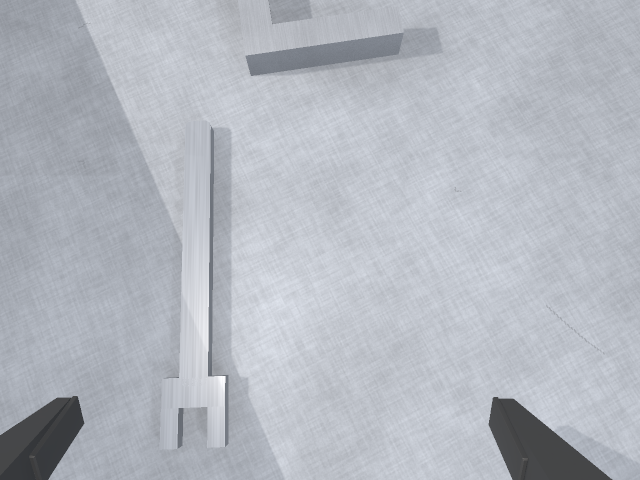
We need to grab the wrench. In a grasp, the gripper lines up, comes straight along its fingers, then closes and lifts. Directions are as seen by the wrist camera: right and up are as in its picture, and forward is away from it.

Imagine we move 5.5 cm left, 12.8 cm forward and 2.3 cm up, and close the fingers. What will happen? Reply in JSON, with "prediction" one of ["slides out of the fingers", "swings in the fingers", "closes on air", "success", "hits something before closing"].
{"prediction": "success"}
